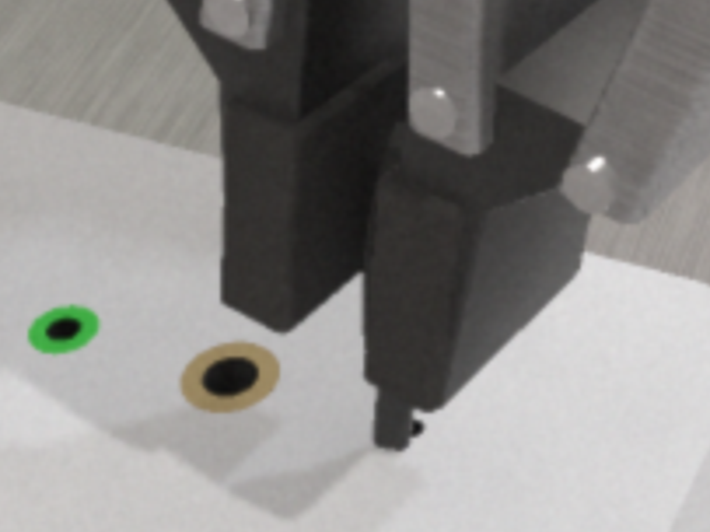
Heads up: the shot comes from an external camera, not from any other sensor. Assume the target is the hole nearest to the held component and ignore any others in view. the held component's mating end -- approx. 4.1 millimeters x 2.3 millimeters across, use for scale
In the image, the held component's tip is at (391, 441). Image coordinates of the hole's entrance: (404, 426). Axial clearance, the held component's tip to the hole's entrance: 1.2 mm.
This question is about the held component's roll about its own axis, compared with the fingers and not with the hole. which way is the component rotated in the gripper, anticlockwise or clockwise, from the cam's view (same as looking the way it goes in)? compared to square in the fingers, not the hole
anticlockwise
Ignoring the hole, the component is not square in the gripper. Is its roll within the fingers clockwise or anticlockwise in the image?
Anticlockwise
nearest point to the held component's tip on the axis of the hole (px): (403, 418)
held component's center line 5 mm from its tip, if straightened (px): (387, 409)
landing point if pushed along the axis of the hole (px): (391, 449)
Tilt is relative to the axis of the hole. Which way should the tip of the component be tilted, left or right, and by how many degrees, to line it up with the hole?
Right, 8 degrees
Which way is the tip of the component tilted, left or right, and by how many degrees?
Left, 8 degrees
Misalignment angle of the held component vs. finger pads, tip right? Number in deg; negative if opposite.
-2
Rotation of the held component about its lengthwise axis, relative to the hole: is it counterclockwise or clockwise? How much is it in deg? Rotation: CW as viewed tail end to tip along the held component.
Hard to tell from this view: probably between 6° counterclockwise and 35° counterclockwise. A closer look or another angle would help.
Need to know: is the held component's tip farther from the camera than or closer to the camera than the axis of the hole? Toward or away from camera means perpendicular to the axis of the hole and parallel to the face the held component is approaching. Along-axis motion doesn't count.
closer
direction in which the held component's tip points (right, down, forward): [-0.19, 0.77, 0.61]
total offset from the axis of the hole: 3.4 mm
